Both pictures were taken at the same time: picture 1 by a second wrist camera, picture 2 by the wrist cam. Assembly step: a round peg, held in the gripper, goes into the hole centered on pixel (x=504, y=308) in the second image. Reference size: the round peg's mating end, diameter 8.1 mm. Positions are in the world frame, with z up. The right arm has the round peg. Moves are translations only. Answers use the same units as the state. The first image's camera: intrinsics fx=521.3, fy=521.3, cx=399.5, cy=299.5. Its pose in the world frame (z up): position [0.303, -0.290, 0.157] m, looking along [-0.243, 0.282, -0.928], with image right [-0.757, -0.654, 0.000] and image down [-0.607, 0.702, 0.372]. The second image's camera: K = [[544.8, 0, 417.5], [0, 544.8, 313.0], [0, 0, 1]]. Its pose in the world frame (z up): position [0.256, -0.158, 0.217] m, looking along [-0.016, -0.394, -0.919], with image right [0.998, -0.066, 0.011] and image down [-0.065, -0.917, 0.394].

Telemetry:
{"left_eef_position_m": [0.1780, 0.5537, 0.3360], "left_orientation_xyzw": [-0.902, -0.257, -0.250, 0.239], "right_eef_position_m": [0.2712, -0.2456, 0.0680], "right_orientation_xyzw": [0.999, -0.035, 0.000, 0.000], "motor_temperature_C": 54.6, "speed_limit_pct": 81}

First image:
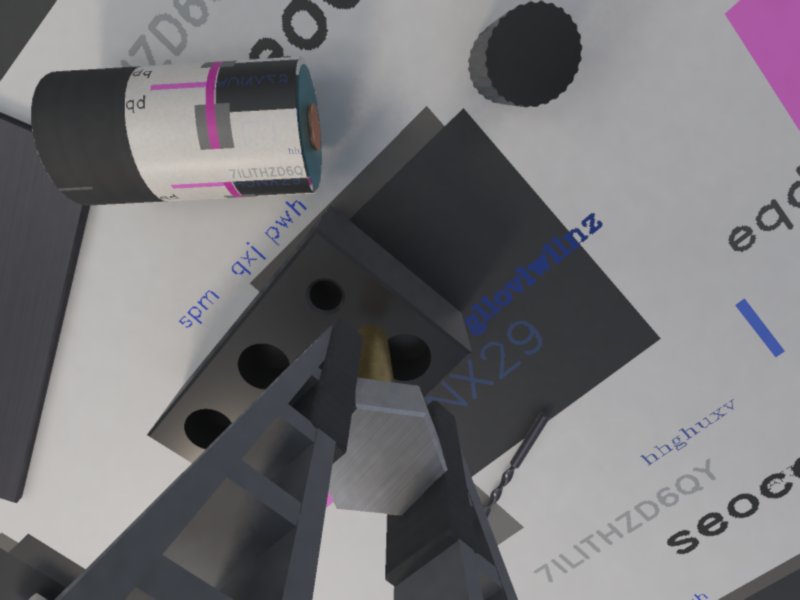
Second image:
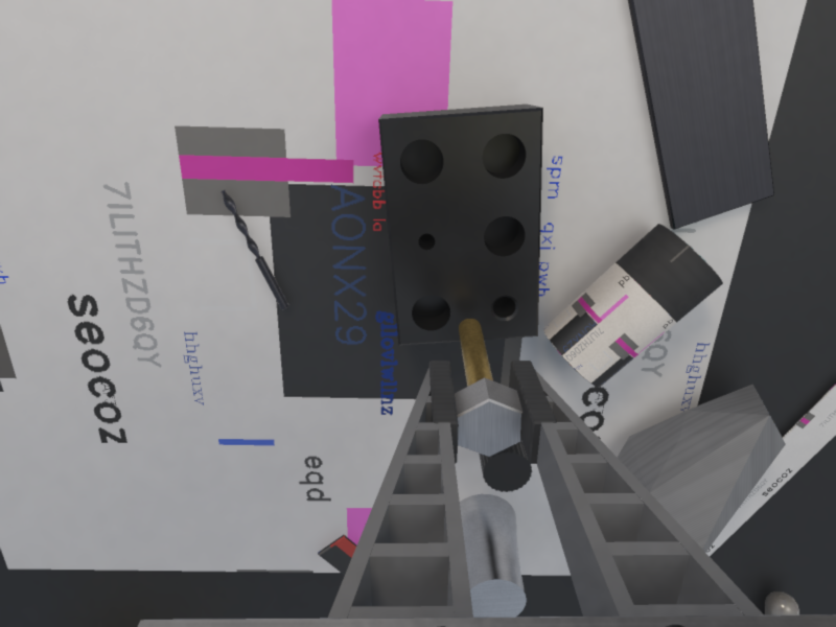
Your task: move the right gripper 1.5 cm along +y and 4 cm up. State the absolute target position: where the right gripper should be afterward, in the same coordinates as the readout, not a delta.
[0.2712, -0.2306, 0.1080]
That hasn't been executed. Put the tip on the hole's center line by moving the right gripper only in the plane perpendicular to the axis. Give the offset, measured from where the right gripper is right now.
[0.0143, 0.0024, 0.0000]
